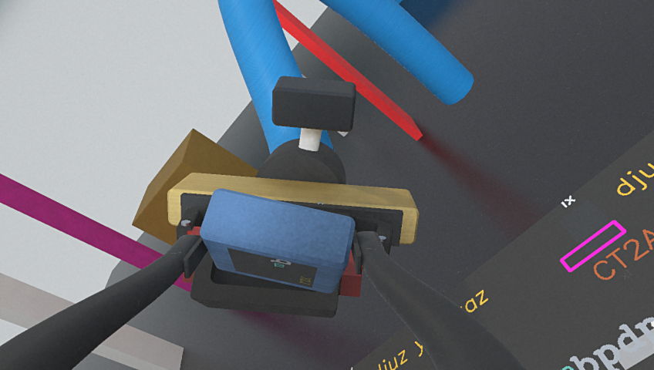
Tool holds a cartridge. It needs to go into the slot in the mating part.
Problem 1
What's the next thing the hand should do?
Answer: Swing the cartridge's back end 5° to the left and 3° toward the bottom of the picture, pivoting on its leading end. Turn it 7° anticlockwise, as seen from its back end. Move the cartridge 0.007 m to the left and 0.002 m toward the top of the picture. Then slide it straight in.
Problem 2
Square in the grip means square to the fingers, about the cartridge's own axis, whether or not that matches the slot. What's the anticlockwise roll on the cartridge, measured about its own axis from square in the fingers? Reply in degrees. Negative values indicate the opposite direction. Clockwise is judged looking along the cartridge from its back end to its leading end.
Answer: -13
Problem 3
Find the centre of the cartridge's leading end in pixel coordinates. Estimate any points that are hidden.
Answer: (279, 260)
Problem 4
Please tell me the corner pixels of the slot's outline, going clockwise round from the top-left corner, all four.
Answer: (216, 239), (325, 248), (321, 292), (209, 283)
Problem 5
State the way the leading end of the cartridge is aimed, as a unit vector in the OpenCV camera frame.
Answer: [-0.09, 0.42, 0.90]
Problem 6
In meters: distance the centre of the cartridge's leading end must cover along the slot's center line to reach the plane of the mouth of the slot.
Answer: Unclear when looking along the axis: probably 0.011 to 0.031 m. A look from the side would settle it.
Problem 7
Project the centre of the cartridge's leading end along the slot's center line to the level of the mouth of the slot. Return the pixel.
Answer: (283, 270)
